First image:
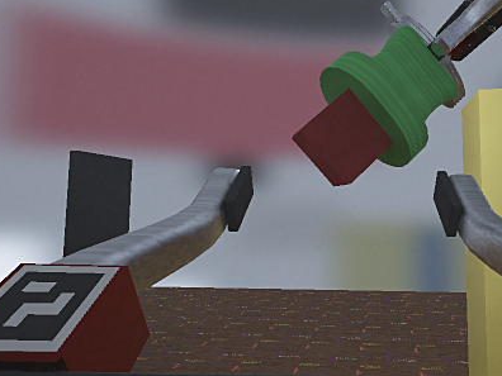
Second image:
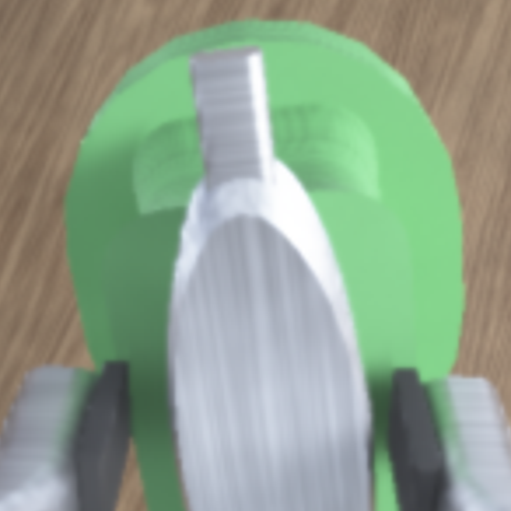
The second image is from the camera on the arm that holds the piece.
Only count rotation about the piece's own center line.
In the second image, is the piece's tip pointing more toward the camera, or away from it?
away
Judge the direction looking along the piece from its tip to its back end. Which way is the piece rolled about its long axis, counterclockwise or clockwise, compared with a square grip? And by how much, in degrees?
clockwise, 8°
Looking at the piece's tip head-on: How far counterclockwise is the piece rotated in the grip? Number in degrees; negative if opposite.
-8
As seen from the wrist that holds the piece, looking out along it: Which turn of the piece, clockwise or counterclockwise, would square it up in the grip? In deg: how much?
clockwise, 8°
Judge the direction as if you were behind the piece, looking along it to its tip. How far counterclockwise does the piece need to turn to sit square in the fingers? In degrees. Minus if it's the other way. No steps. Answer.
-8
